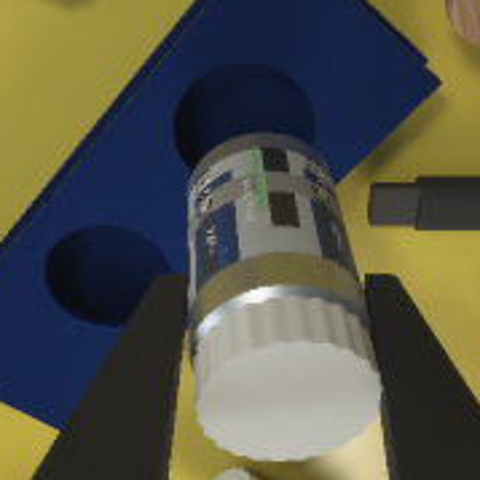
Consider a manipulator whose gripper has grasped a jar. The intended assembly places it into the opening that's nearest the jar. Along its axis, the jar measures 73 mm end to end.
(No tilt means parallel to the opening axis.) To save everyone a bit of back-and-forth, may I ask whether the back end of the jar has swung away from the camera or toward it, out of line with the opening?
Away

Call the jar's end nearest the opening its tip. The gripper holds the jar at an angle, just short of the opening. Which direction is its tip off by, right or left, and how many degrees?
Left, 2 degrees

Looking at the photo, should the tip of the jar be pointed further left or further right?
It should be pointed further right.

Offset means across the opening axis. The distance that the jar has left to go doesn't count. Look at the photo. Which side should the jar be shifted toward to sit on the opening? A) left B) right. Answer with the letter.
A

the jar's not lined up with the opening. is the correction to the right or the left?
to the left

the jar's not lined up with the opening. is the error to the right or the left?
to the right

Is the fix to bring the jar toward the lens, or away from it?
Toward the lens, 8.2 mm.
